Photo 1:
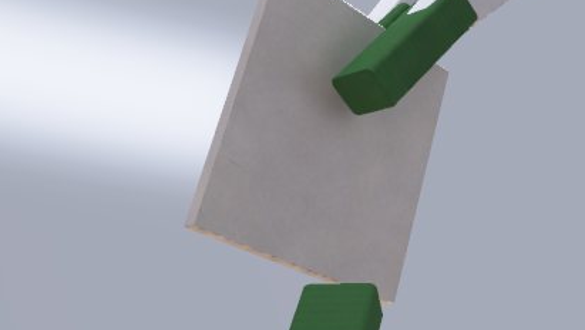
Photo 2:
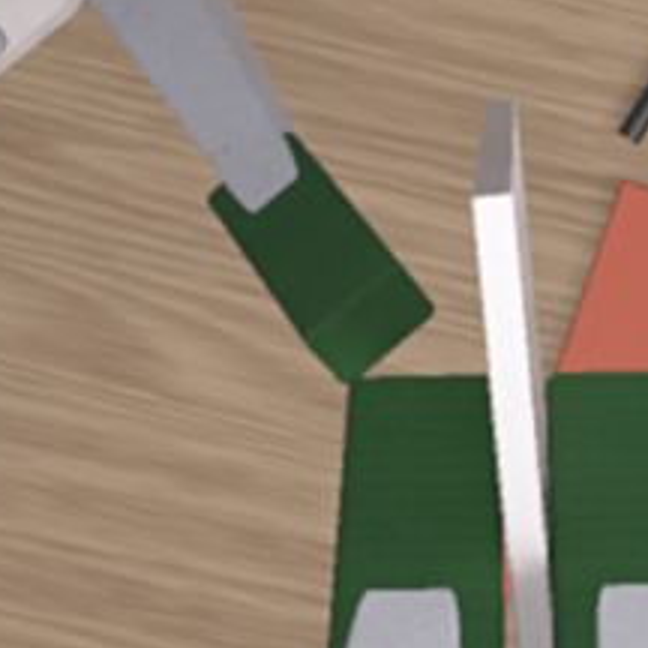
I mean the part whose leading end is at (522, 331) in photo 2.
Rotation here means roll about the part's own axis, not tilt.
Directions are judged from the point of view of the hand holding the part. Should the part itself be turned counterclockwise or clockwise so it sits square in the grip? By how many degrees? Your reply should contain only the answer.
Clockwise, 4.3°
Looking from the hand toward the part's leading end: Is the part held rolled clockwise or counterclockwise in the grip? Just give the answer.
Counterclockwise
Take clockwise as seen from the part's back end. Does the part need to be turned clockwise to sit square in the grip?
Yes
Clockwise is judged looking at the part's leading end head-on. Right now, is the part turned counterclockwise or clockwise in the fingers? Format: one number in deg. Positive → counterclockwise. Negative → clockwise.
-4.3
